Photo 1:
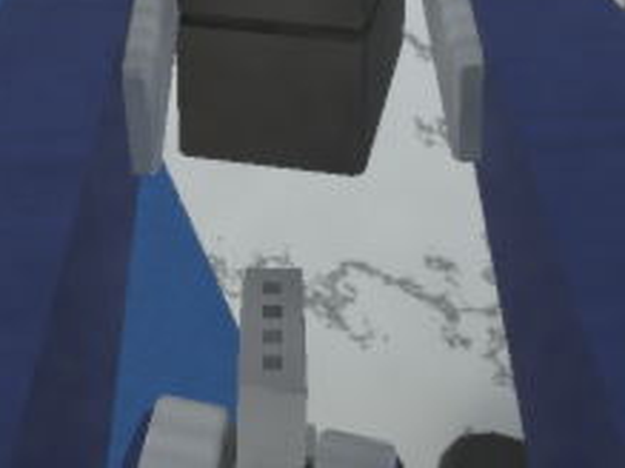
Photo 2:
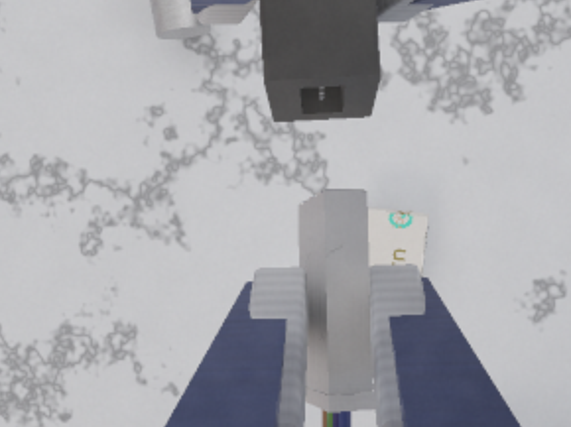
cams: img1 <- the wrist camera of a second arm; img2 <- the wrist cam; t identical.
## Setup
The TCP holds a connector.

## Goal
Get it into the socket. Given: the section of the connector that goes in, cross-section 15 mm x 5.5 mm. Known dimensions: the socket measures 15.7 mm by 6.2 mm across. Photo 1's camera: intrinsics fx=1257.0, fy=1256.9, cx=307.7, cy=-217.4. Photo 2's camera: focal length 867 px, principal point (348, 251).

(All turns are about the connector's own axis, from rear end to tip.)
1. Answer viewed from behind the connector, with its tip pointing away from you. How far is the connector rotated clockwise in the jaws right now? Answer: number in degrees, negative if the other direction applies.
15
